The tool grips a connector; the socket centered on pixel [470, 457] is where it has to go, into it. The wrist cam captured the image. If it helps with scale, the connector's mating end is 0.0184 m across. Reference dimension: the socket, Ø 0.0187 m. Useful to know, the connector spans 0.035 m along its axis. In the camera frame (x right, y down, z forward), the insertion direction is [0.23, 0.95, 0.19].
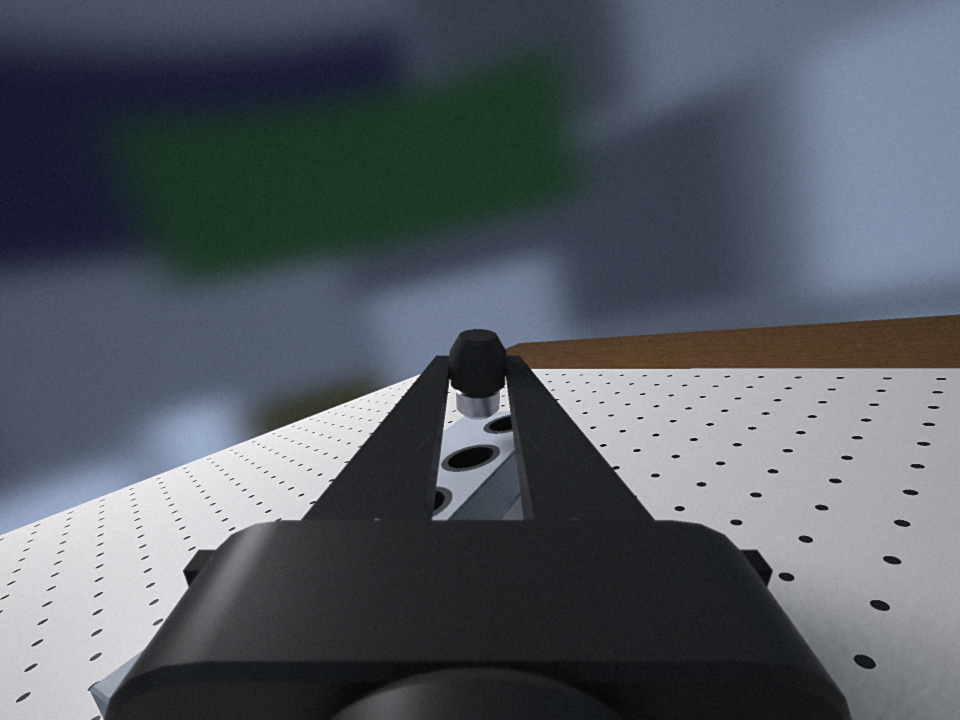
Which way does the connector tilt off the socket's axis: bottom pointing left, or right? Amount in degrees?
left, 12°

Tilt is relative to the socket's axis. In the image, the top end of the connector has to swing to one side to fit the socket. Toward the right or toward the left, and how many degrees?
Toward the left, 12°

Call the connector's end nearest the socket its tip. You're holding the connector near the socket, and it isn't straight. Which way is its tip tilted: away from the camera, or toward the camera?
away

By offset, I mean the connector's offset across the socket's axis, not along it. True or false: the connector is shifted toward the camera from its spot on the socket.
False

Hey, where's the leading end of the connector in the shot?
(477, 412)

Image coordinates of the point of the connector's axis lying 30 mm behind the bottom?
(477, 346)

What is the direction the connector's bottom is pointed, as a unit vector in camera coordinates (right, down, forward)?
[0.00, 0.92, 0.39]

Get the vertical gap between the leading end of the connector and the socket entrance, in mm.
12.2 mm

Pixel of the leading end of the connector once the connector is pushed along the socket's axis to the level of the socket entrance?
(484, 438)

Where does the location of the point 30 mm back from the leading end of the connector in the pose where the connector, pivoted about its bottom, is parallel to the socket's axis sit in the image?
(461, 344)
